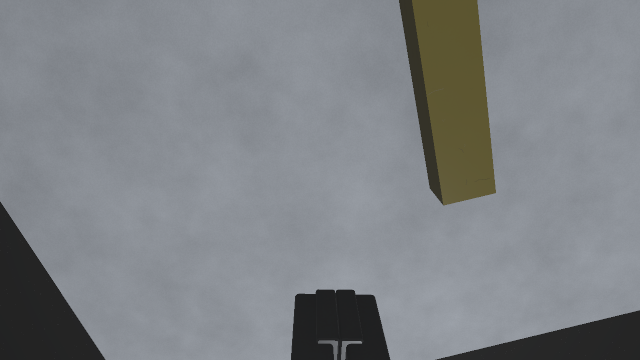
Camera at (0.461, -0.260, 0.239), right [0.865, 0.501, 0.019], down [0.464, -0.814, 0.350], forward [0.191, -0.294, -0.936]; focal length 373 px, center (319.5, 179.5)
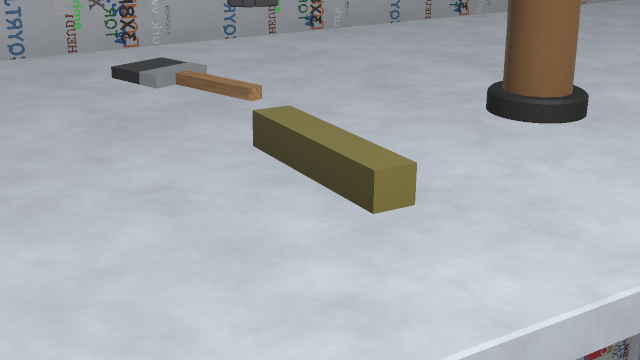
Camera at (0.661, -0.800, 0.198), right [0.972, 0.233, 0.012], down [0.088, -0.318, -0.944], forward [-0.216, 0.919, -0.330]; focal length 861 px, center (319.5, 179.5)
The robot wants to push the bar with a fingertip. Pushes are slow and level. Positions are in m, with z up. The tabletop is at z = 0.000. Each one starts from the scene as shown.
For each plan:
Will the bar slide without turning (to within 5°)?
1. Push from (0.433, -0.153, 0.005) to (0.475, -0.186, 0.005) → Yes.
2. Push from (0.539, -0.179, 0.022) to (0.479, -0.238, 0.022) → No.
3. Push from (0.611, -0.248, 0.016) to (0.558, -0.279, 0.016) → No.
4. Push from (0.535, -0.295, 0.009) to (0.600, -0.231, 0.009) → No.
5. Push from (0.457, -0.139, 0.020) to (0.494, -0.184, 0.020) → Yes.
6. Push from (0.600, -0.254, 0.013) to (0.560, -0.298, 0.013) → No.
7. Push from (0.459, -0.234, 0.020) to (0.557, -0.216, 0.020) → No.
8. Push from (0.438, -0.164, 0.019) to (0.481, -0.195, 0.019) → Yes.
